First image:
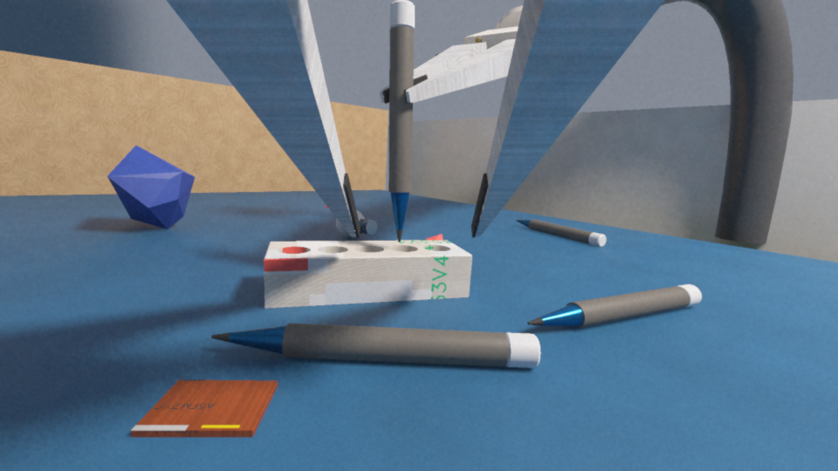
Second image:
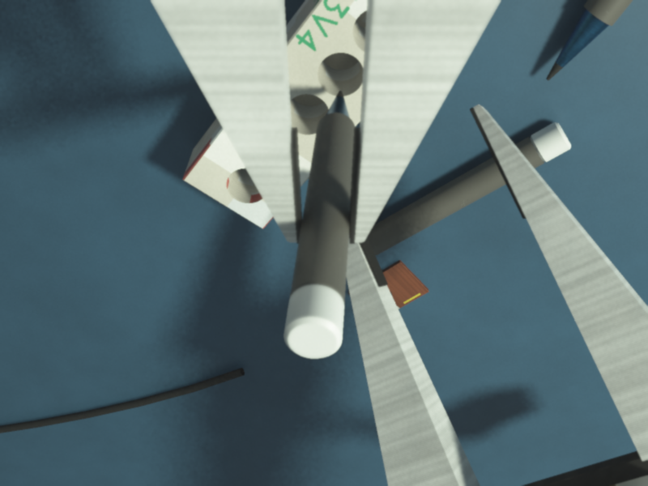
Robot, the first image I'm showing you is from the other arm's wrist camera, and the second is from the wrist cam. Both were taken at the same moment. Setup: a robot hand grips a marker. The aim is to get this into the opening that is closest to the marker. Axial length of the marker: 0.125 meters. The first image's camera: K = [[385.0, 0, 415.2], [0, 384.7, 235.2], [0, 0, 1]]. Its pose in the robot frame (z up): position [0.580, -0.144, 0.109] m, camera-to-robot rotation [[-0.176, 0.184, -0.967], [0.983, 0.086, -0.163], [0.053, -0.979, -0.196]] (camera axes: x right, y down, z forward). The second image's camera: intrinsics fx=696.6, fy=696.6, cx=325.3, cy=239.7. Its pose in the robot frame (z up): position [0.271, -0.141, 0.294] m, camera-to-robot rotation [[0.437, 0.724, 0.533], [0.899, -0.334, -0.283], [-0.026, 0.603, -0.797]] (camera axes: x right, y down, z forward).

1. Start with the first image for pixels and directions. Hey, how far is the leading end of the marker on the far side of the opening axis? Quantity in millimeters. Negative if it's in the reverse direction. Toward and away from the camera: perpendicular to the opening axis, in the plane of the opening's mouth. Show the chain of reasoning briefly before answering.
The first image: leading end at (399, 242), opening at (403, 248)
The second image: leading end at (340, 92), opening at (340, 74)
Let g be the gap along the axis, d the offset away from the first image's camera, and s the offset to the right in the first image
s ≈ -2.8 mm
In the first image it looks 3.5 mm out along the axis: 0.97 g + 0.23 d = 3.5
In the second image it looks 6.0 mm out along the axis: 0.4 g - 0.72 d - 0.56 s = 6.0
Solving: g = 4.5 mm, d = -3.7 mm
Final answer: -3.7

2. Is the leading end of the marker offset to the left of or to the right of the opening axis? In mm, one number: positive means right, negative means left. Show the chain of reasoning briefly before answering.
Leading end at (399, 242), opening at (403, 248)
Gap along the axis ≈ 4.5 mm
Pushed straight in, it lands at (399, 249)
Its miss has a component of 4.8 px left
Scale that way ≈ 1.72 px/mm
Offset = 4.8 / 1.72 = 2.8 mm
Final answer: -2.8

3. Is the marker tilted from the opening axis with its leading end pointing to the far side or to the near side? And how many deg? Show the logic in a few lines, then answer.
If it were straight, the marker would be seen about 78° from end-on
It's seen about 79° from end-on
Its tail end leans 79 - 78 = 1° to the far side, so its leading end points to the near side
Final answer: Near side, 1 degree

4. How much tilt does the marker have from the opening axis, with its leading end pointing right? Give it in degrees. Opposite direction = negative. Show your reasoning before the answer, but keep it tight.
Leading end at (399, 242)
50 mm back along its center line: (400, 153)
If it were straight, that would be at (403, 153)
The difference has a component of 3.0 px left
At about 1.82 px/mm, that's 3.0 / 1.82 = 1.6 mm
Its tail end leans asin(1.6 / 50) = 2° that way, so its leading end points right
Final answer: 2
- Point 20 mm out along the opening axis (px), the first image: (405, 214)
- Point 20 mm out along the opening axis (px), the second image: (340, 99)
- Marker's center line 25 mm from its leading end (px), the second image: (336, 124)
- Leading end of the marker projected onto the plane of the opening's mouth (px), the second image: (340, 86)
